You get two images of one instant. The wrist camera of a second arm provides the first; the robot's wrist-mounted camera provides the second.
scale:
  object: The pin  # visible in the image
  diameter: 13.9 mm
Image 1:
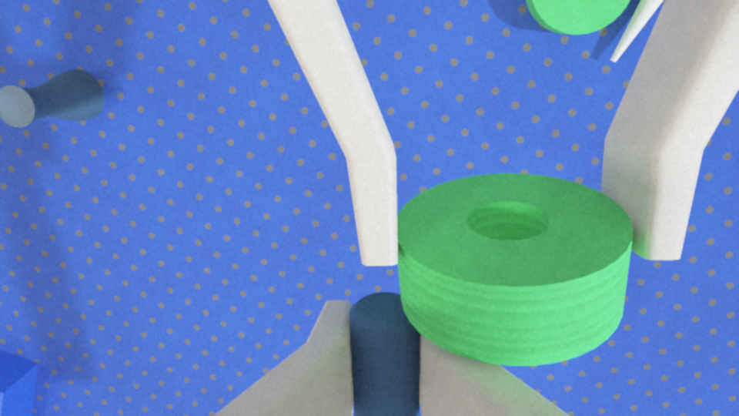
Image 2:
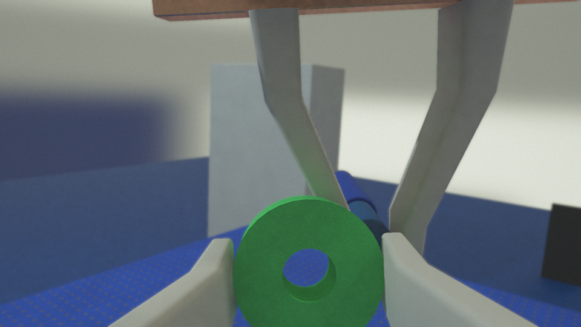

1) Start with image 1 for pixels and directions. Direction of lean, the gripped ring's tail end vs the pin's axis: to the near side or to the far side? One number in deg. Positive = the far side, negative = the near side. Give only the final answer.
-7.7
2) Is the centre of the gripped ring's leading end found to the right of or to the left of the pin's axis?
right
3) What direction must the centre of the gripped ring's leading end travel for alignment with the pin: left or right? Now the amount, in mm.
23.5 mm left
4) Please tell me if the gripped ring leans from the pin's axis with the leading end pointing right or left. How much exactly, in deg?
3.4° right
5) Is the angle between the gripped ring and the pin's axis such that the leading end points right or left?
right
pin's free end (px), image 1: (384, 305)
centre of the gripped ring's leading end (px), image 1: (507, 291)
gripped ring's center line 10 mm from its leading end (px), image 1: (507, 246)
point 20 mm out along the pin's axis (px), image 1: (382, 209)
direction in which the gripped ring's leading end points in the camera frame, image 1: [0.11, 0.89, 0.45]
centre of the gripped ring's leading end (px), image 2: (304, 262)
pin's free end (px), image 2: (381, 259)
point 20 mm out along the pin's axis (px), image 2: (395, 285)
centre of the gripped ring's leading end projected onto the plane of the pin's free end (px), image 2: (304, 259)
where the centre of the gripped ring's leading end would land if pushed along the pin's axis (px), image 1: (506, 305)
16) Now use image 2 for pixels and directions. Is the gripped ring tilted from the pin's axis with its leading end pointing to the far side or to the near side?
far side
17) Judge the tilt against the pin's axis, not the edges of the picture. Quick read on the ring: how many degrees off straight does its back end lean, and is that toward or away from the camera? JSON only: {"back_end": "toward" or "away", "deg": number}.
{"back_end": "toward", "deg": 6.0}
